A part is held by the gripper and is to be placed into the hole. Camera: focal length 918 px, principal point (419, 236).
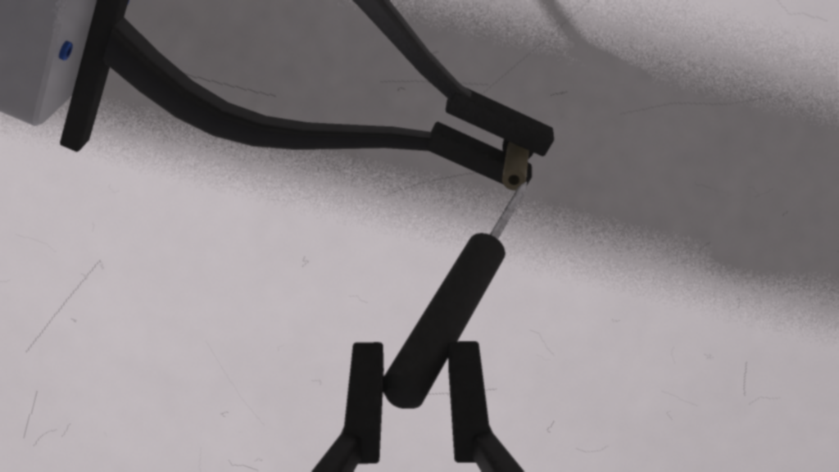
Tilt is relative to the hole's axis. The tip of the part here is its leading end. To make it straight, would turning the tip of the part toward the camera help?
No
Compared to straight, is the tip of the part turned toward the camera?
Yes
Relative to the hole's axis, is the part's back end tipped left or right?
left
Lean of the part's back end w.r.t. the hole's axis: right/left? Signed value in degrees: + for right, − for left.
-15
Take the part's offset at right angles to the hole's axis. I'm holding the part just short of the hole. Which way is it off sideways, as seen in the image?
Right.
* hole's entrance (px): (513, 180)
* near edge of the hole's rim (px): (514, 174)
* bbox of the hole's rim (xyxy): [508, 174, 519, 185]
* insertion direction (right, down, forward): [0.15, -0.50, 0.86]
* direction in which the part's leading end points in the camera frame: [0.40, -0.58, 0.71]
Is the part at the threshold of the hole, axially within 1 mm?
yes
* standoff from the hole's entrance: 0.6 mm
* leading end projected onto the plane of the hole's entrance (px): (526, 181)
